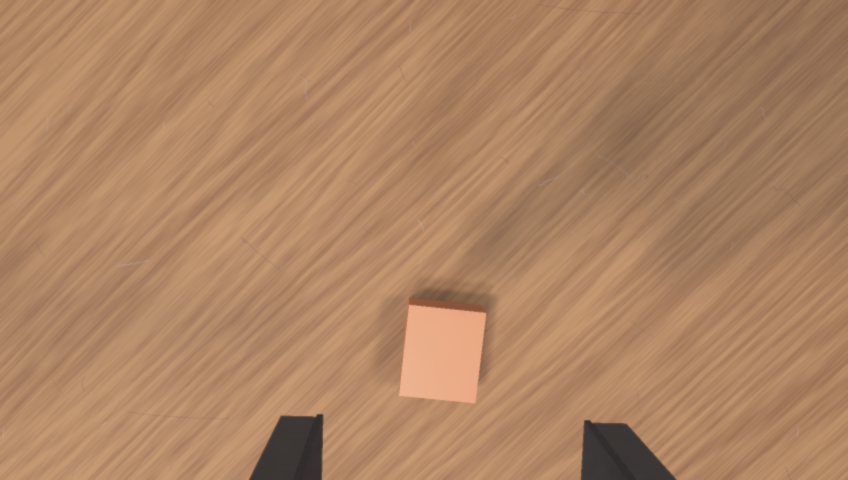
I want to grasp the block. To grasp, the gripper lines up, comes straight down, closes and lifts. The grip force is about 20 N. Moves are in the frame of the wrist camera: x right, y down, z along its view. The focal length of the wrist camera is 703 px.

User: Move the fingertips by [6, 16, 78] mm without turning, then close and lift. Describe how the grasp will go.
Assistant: The fingers miss it, and close on air.

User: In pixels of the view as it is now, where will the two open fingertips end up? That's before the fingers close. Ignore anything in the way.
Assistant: [383, 435] and [539, 438]

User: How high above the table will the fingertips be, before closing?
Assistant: 26 mm

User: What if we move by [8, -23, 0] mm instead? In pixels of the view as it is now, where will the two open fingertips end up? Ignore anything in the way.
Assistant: [368, 331] and [626, 338]

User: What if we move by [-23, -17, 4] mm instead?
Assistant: [190, 365] and [443, 371]

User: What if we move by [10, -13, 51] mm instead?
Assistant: [393, 346] and [574, 350]
